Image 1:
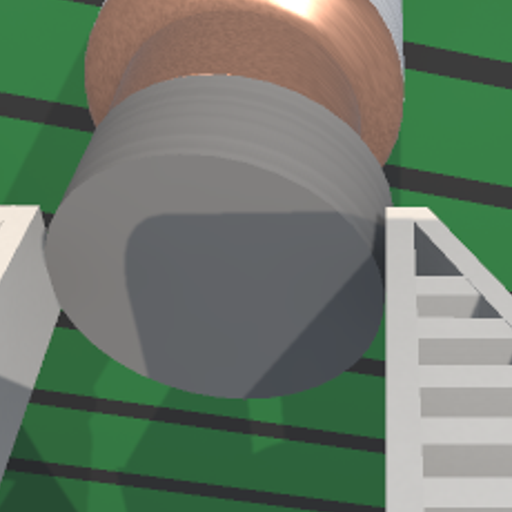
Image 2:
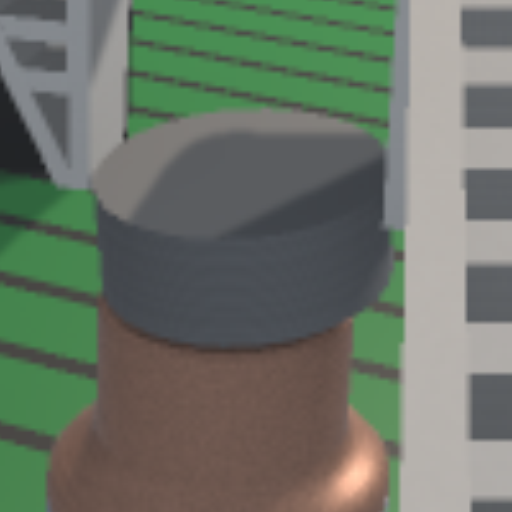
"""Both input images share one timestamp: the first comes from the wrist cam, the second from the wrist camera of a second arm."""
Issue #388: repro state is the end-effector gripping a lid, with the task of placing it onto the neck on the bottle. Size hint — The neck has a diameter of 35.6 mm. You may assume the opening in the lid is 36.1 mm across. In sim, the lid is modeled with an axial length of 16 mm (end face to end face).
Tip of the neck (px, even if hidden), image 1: (224, 196)
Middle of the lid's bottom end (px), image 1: (239, 206)
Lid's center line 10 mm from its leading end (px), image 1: (224, 258)
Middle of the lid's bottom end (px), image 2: (248, 270)
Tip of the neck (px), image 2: (228, 295)
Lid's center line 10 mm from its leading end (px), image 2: (245, 206)
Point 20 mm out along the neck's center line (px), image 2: (234, 161)
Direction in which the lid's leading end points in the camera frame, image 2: [0.01, 0.94, 0.35]
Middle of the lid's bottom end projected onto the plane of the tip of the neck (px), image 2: (247, 294)
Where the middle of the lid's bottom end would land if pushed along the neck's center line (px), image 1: (242, 190)
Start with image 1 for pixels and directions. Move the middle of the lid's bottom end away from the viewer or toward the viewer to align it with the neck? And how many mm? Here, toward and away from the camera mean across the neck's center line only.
2 mm away
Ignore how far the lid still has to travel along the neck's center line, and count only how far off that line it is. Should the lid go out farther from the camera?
Yes
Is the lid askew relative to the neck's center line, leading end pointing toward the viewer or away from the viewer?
Toward
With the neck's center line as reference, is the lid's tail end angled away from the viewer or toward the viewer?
Away
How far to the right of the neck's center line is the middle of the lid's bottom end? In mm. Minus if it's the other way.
+2
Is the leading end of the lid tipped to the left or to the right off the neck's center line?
Right
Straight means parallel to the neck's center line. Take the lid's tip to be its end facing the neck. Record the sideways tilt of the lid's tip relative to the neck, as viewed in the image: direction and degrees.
Right, 3°
